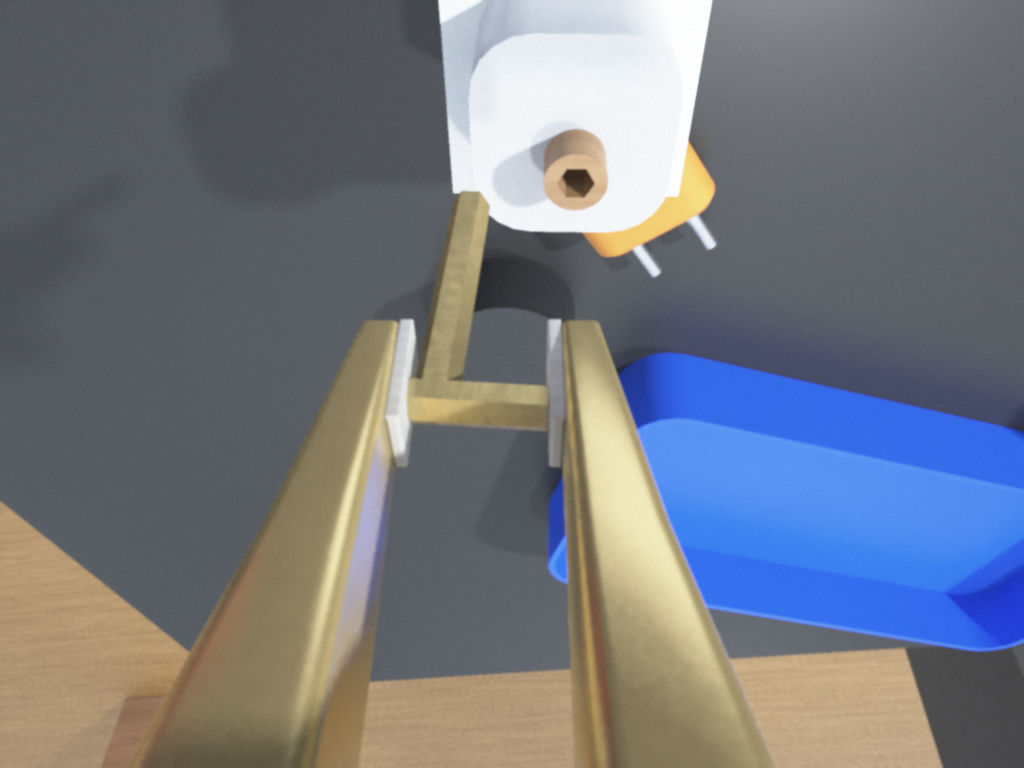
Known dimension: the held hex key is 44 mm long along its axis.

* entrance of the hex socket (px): (575, 183)
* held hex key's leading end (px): (471, 203)
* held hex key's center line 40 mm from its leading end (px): (435, 396)
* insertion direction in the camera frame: [0.03, -0.74, 0.67]
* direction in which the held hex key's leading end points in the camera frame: [0.07, -0.77, 0.64]
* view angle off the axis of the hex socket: 33 deg
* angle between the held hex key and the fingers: 6 deg
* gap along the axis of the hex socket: 12.1 mm
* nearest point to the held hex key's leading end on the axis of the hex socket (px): (577, 225)
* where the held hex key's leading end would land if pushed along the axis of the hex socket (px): (476, 162)
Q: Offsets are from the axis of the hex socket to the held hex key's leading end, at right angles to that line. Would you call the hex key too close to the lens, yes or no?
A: Yes
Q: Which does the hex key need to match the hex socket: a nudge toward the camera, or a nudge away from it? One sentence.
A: It needs a nudge away from the camera.
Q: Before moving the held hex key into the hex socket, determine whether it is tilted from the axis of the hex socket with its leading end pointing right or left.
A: right
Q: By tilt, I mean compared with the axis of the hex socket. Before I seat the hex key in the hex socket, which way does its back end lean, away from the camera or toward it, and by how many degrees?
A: Away from the camera, by 2 degrees.
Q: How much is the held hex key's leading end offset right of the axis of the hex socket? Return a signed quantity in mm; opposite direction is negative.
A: -17.2
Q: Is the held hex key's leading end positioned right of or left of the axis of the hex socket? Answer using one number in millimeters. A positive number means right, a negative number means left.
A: -17.2
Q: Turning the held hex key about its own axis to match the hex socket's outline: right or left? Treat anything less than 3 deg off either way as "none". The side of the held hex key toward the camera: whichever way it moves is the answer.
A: none
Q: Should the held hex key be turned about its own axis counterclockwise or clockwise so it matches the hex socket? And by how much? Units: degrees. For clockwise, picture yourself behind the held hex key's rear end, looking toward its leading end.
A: 0 deg
